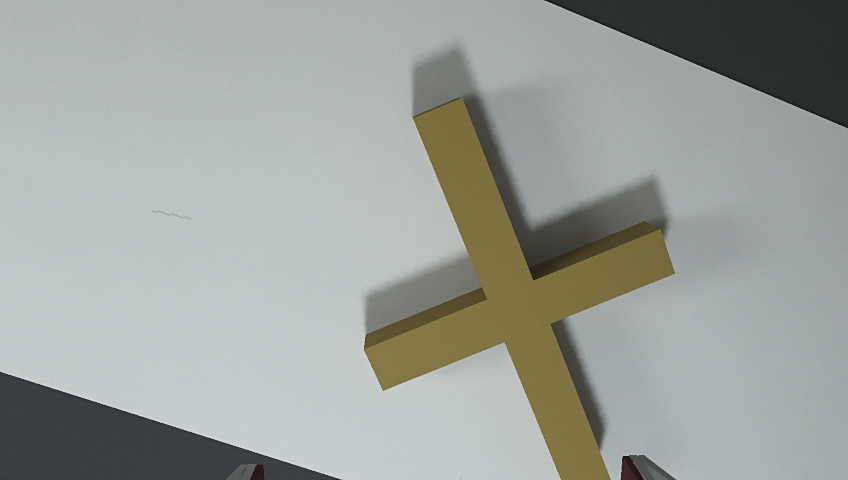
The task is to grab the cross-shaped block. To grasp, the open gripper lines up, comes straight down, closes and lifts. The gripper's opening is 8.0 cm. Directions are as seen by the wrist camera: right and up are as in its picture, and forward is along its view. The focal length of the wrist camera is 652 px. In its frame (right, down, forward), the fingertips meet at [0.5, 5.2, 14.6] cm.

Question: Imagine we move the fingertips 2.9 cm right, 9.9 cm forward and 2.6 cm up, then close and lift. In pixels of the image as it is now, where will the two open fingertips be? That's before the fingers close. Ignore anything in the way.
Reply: [407, 312] and [619, 309]

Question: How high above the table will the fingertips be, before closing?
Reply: 1.1 cm

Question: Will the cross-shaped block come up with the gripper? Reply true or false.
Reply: true

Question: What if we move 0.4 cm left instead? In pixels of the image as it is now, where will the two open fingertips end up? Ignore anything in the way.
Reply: [248, 478] and [604, 469]
